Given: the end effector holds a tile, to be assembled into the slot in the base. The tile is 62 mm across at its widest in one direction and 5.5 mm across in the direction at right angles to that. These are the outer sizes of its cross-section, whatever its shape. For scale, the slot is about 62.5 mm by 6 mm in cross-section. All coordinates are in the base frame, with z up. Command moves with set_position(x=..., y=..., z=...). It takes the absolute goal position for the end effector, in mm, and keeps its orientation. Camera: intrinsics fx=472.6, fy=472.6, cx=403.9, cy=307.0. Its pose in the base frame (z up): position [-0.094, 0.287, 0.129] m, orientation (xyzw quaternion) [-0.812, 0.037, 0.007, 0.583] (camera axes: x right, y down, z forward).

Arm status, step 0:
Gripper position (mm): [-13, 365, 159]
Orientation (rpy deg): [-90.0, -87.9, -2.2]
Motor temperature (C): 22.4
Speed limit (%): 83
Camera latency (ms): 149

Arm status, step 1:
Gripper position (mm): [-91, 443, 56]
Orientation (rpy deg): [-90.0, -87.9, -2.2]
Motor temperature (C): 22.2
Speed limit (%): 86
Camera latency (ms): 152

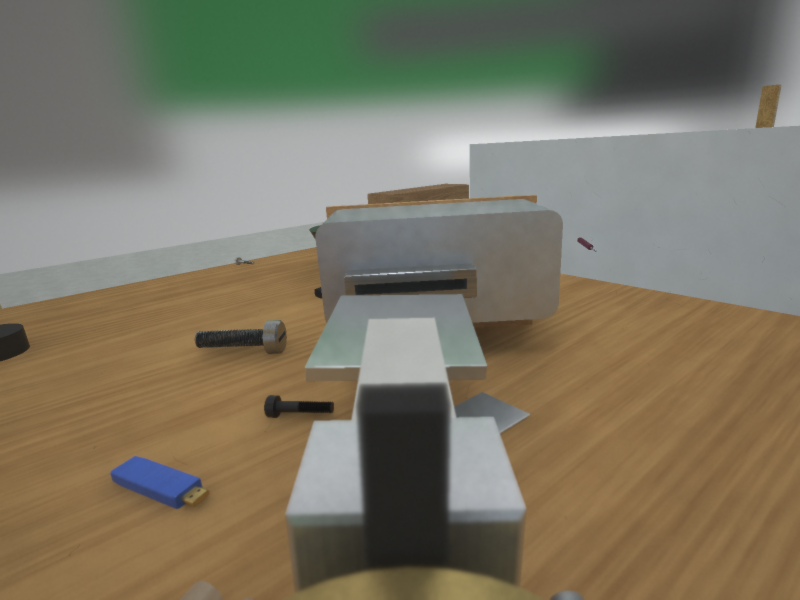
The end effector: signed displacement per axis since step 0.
[-78, 78, -103]

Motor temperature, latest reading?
22.2 C

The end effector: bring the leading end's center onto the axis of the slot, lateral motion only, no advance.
set_position(x=-86, y=443, z=56)
